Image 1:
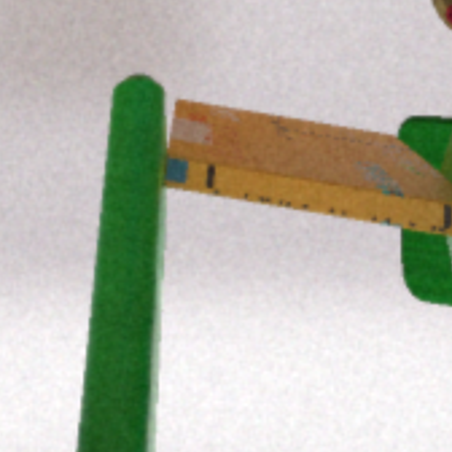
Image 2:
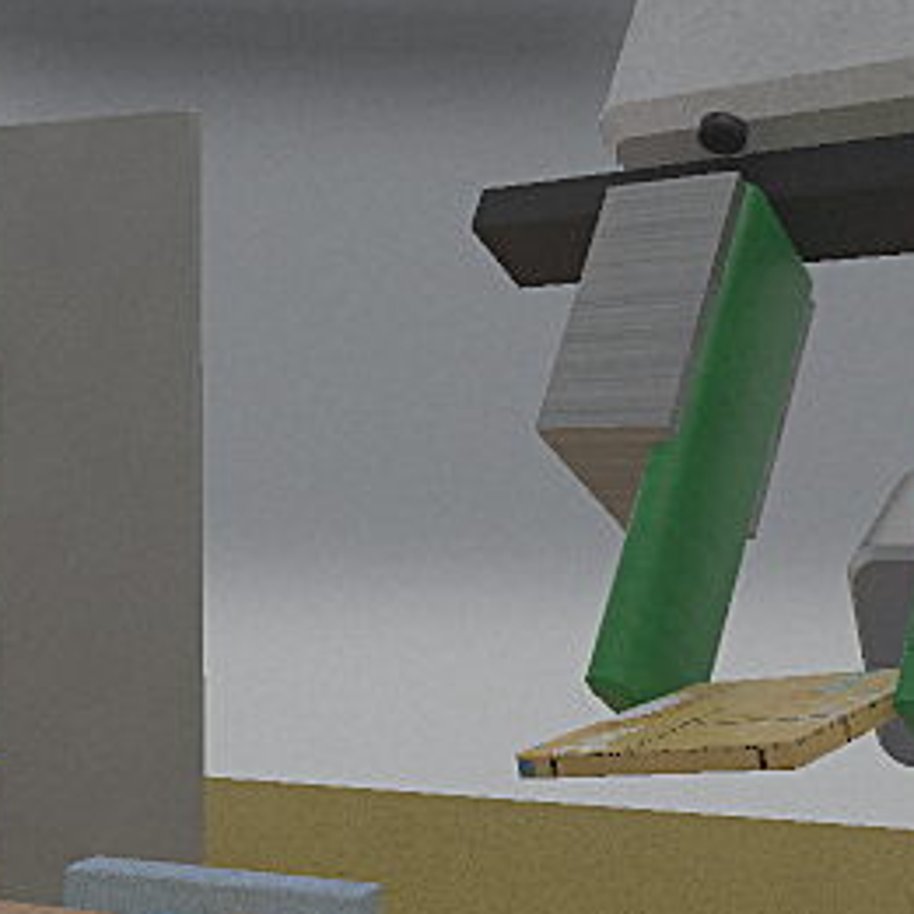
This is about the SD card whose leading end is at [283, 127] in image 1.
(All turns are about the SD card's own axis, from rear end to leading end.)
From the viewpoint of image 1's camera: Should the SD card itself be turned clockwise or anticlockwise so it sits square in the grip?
Anticlockwise

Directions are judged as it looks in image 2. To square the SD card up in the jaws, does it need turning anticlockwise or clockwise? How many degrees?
Clockwise, 8 degrees

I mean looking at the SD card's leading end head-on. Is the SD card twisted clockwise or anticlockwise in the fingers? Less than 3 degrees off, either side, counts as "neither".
Anticlockwise

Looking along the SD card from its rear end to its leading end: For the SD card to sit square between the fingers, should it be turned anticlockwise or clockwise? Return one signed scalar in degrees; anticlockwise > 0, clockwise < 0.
8

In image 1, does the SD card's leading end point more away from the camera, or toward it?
Away
